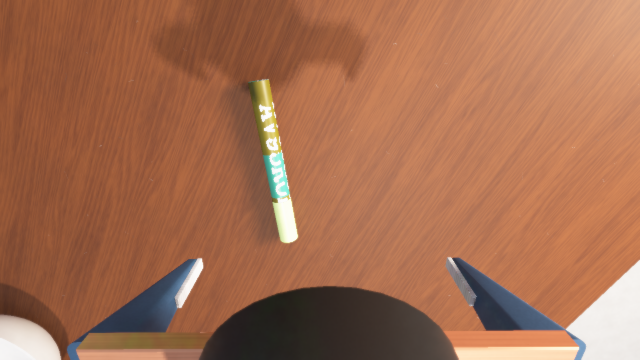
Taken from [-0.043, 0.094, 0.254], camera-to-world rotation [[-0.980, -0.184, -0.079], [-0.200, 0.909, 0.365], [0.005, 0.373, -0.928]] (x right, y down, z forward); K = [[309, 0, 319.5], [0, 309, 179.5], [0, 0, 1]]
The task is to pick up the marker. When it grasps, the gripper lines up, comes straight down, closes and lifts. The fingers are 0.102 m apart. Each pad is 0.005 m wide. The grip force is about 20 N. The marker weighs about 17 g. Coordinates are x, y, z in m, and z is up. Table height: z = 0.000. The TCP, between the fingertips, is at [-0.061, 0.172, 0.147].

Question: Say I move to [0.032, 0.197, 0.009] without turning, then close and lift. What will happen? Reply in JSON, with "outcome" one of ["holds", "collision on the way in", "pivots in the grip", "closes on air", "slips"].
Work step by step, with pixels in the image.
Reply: Open fingertips: [145, 166] and [267, 165]
Their height above the table: 0.009 m
Way in: a finger hits the marker at [271, 167].
Answer: {"outcome": "collision on the way in"}

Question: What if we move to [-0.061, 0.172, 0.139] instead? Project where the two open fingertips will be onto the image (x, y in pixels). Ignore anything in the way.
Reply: [208, 252] and [439, 251]

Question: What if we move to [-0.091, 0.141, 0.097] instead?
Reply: [294, 167] and [483, 166]
